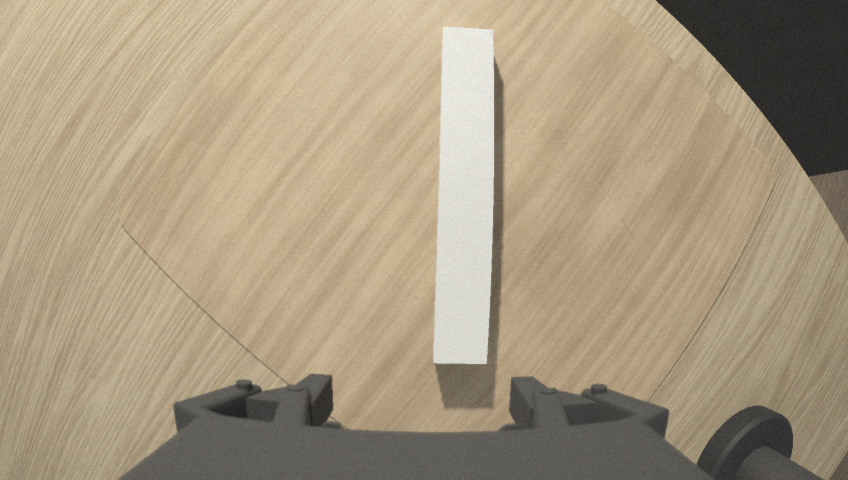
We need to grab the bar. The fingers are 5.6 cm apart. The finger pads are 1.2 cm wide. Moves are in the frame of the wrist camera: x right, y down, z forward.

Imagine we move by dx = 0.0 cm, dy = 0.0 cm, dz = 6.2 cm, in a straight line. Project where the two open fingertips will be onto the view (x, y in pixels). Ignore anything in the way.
(360, 346) and (483, 348)

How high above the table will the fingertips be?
3.4 cm

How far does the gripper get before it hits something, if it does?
All the way

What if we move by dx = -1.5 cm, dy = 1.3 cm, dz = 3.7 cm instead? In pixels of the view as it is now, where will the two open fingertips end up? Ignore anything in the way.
(317, 389) and (454, 394)

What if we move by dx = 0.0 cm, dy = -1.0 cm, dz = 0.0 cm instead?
(331, 363) and (511, 365)
